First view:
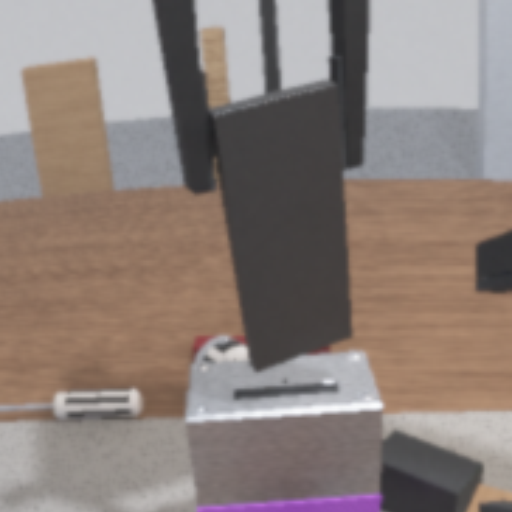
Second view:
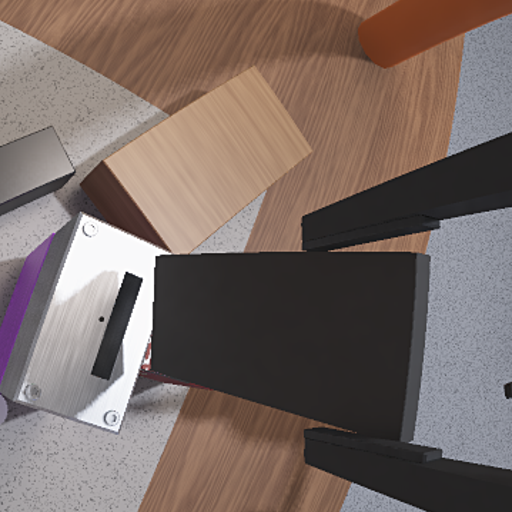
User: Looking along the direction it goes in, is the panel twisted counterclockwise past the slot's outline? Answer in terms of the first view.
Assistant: Yes.

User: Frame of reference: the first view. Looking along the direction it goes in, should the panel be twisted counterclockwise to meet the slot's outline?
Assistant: No.

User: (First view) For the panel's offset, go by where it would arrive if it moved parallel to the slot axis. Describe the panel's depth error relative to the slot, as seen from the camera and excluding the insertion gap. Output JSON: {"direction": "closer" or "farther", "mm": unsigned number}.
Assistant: {"direction": "closer", "mm": 5.8}

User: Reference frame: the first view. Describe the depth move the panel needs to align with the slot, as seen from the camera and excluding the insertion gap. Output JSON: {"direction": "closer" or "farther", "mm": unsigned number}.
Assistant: {"direction": "farther", "mm": 5.8}

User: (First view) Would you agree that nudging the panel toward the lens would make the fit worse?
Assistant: Yes

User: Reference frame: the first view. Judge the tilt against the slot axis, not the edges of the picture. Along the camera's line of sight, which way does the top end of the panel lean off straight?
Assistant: Toward the camera

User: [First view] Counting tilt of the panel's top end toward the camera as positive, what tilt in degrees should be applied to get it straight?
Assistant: -10.7°

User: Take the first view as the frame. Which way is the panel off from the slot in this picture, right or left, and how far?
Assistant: Right, 6.4 mm

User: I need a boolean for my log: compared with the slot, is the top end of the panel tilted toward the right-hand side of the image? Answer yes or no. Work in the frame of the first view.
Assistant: no

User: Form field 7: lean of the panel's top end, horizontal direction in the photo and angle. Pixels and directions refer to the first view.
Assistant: Left, 3.0°

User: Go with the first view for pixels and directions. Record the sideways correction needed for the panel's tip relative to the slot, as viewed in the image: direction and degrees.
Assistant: Left, 3.0°
